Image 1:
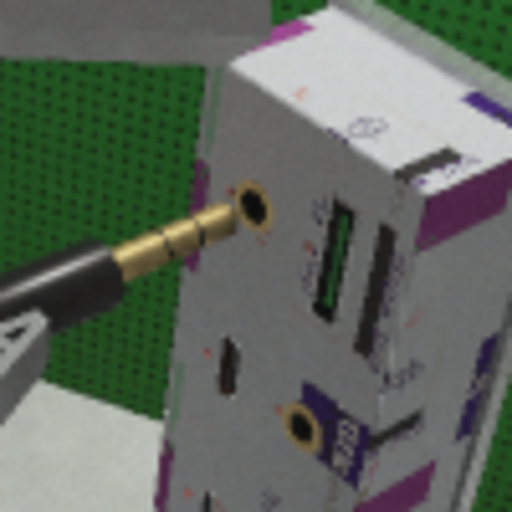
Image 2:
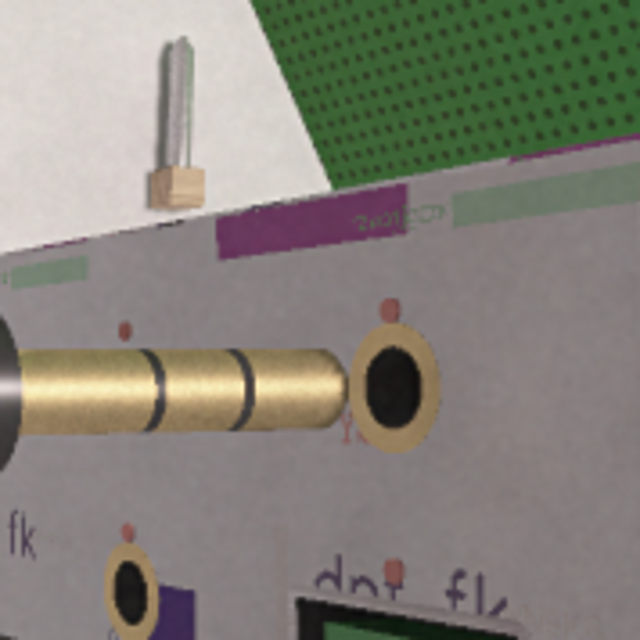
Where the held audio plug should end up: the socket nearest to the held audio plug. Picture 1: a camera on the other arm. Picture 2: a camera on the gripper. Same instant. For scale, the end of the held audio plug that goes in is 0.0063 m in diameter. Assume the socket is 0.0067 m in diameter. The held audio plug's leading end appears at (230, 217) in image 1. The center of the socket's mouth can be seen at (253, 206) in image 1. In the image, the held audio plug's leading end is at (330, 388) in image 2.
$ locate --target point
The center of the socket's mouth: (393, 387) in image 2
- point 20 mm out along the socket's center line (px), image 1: (170, 242)
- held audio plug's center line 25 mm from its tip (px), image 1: (123, 263)
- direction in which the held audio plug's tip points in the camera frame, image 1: [0.74, -0.37, 0.56]
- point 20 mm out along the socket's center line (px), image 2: (171, 390)
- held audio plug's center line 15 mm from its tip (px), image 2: (161, 390)
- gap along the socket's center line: 5.8 mm
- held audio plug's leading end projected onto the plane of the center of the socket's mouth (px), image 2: (393, 387)
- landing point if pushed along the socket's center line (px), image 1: (253, 207)
